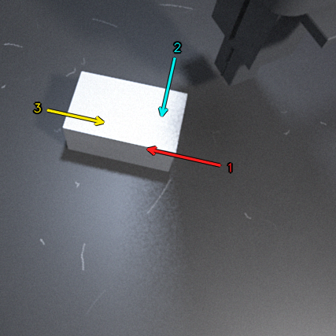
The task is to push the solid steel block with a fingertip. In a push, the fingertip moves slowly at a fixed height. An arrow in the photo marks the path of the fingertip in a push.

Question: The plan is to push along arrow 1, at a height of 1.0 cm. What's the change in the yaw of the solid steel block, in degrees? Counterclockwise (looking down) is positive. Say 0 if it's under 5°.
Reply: -15
